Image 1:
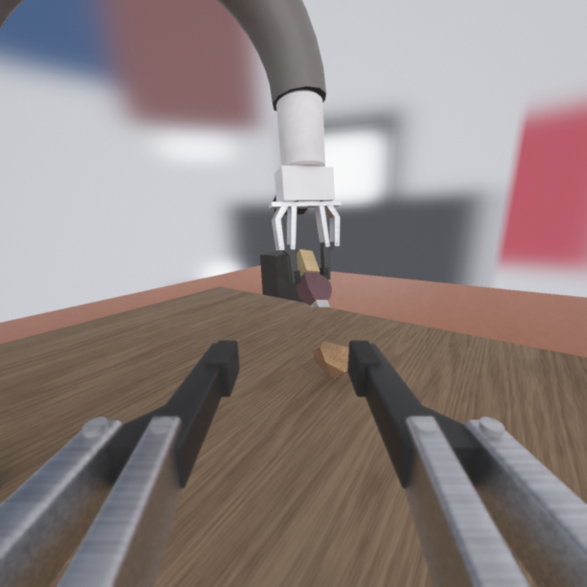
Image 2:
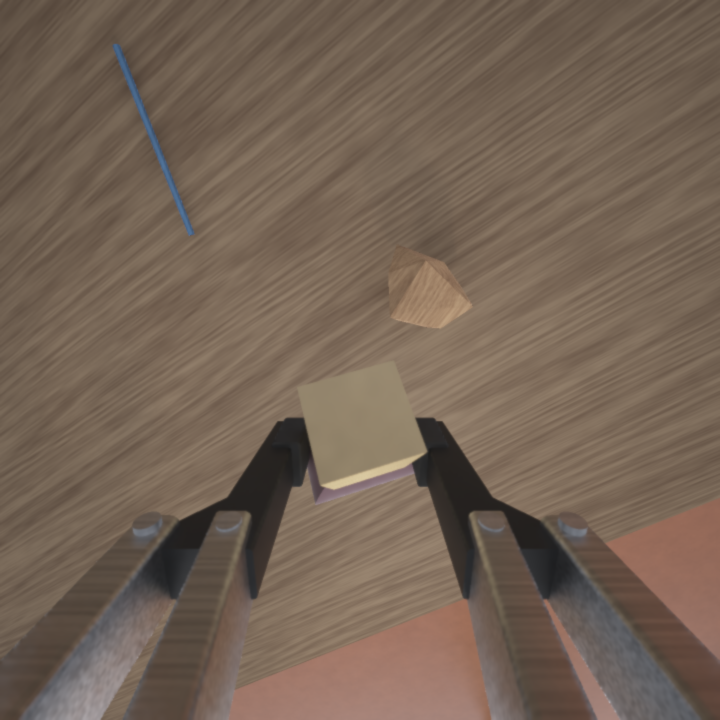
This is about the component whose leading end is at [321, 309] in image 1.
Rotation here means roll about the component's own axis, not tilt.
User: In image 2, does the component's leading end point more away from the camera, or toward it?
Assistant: Away
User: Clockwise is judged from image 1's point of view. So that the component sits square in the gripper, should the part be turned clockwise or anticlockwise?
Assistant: Anticlockwise
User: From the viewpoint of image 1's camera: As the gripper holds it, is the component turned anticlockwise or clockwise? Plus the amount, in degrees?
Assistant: Clockwise, 17°
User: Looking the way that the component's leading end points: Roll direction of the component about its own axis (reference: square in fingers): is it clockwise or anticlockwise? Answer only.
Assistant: Anticlockwise
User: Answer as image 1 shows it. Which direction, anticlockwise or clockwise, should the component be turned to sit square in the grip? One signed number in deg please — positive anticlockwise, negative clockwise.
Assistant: +17
